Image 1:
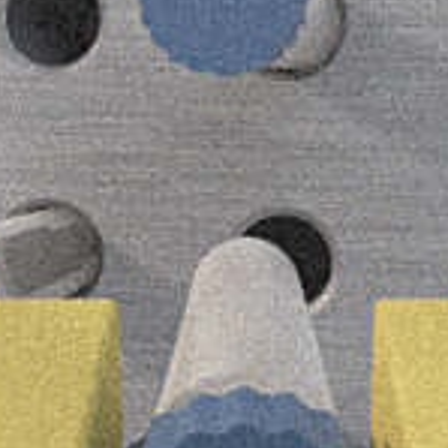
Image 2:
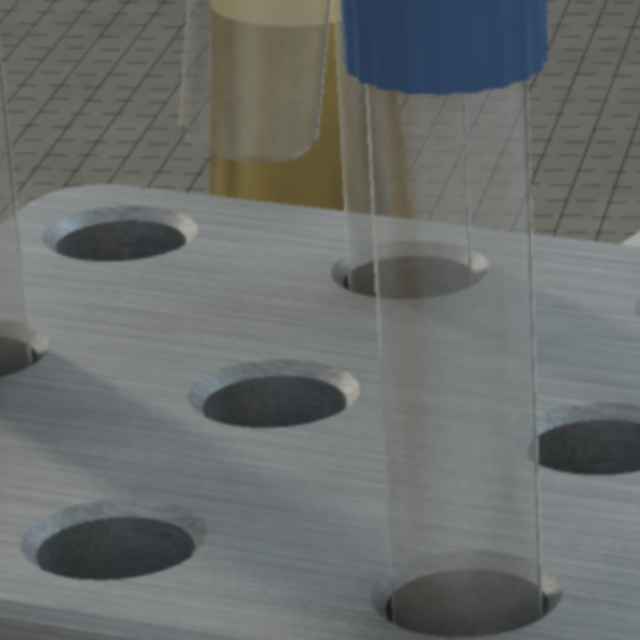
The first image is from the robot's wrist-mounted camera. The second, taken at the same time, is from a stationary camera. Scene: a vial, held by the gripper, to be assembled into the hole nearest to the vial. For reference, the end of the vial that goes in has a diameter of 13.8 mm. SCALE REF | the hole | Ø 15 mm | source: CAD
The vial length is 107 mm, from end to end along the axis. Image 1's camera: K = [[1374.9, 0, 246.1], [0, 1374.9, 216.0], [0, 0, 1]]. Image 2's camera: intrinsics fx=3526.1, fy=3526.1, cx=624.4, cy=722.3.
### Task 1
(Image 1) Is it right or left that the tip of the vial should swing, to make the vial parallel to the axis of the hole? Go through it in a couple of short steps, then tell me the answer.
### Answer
Tip at (246, 289)
50 mm back along its center line: (246, 367)
If it were straight, that would be at (165, 365)
The difference has a component of 80.3 px right
At about 10.56 px/mm, that's 80.3 / 10.56 = 7.6 mm
Its back end leans asin(7.6 / 50) = 9° that way, so its tip points left
Answer: Right
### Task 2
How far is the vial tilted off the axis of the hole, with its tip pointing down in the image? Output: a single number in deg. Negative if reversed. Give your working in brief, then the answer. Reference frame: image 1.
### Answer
Tip at (246, 289)
50 mm back along its center line: (246, 367)
If it were straight, that would be at (165, 365)
The difference has a component of 0.7 px down in the image
At about 10.57 px/mm, that's 0.7 / 10.57 = 0.1 mm
Its back end leans asin(0.1 / 50) = 0° that way
Answer: 0
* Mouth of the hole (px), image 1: (281, 265)
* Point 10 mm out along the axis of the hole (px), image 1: (272, 273)
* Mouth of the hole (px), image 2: (274, 393)
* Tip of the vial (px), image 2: (248, 136)
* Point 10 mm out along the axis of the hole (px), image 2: (268, 302)
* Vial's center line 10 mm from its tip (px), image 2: (255, 41)
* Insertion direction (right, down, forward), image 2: [0.01, 0.87, 0.48]
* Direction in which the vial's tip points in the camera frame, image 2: [-0.13, 0.84, 0.52]
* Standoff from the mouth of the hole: 27.4 mm
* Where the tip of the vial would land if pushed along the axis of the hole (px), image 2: (265, 391)
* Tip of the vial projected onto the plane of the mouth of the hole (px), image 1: (274, 263)
